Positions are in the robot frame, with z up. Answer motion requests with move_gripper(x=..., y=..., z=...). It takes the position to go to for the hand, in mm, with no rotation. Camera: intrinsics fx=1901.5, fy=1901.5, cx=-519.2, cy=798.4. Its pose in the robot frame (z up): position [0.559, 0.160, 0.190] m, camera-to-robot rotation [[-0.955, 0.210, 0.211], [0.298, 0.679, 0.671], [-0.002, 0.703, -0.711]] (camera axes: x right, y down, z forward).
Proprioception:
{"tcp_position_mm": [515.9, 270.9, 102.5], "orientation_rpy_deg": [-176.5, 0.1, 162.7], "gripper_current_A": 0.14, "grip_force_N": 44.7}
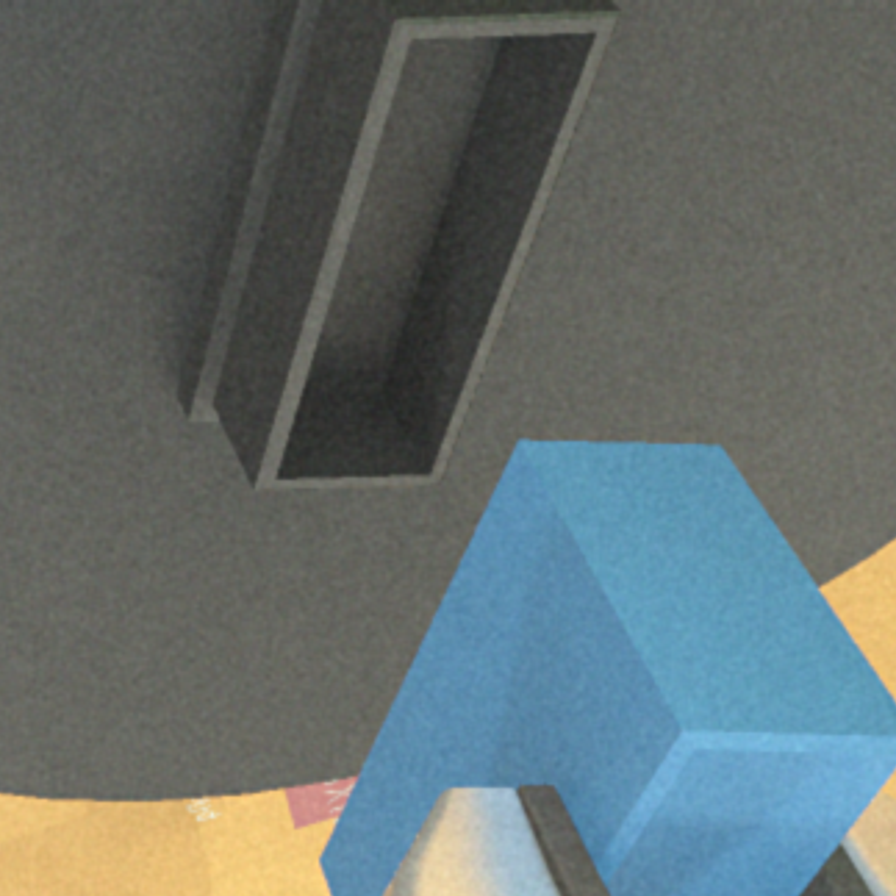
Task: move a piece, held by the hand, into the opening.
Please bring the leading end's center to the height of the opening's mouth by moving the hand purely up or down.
move_gripper(x=515.9, y=270.9, z=54.5)
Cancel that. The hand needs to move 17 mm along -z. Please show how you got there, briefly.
Now at [515.9, 270.9, 102.5]
Move by [0.0, 0.0, -17.0]
x: 515.9 + 0.0 = 515.9
y: 270.9 + 0.0 = 270.9
z: 102.5 - 17.0 = 85.5
Answer: move_gripper(x=515.9, y=270.9, z=85.5)
